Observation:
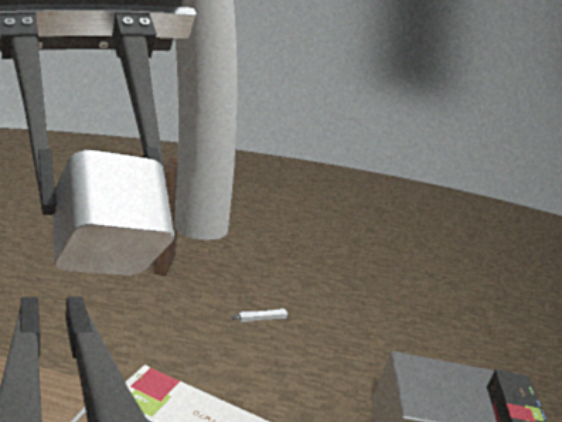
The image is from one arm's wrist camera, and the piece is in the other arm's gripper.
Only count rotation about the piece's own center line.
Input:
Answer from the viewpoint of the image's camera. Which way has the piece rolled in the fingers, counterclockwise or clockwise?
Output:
Clockwise

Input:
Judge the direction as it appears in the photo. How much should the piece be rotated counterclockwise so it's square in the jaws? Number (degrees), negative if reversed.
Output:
12
